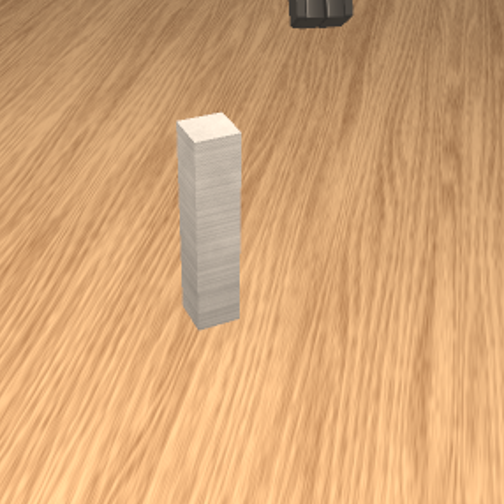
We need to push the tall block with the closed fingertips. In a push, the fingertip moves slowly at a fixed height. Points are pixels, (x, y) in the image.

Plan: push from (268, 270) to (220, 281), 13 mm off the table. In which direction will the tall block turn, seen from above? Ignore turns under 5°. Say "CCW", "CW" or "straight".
CCW
